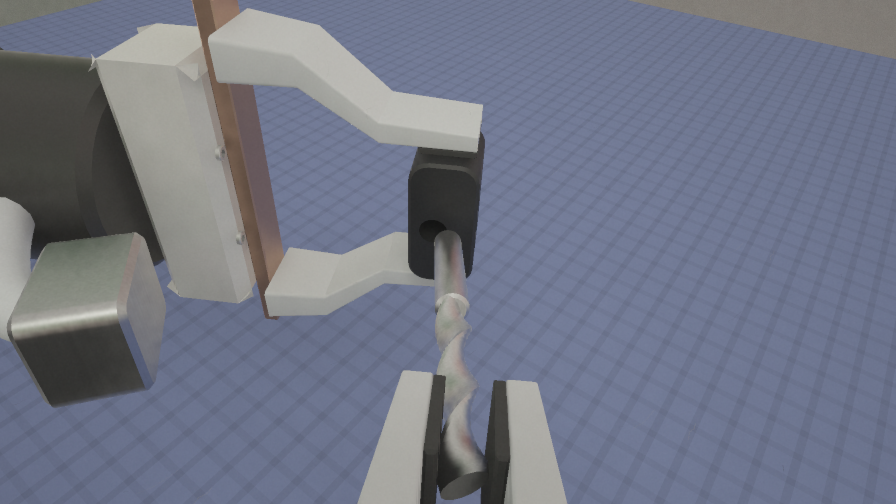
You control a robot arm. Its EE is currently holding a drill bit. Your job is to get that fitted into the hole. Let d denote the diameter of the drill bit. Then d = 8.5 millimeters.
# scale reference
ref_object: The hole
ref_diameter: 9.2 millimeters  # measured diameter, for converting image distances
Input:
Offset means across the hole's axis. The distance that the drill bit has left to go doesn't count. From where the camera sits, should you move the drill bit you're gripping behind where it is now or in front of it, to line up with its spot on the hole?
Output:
Behind
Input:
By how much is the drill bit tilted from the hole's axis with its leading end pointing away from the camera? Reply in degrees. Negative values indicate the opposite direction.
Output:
17
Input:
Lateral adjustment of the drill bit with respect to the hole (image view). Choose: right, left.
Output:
Left
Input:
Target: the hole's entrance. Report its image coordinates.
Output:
(433, 231)
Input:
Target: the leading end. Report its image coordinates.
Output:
(447, 241)
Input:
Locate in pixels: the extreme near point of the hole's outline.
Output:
(435, 220)
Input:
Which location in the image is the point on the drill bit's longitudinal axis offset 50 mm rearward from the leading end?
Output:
(453, 320)
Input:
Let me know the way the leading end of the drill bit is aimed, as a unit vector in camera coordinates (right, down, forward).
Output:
[-0.03, -0.39, 0.92]
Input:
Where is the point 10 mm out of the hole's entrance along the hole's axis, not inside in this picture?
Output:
(428, 250)
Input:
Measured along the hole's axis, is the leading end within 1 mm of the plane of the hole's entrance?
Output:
No
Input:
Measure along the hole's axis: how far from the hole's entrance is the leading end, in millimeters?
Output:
5 mm
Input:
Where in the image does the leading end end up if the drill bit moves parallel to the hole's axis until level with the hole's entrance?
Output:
(449, 232)
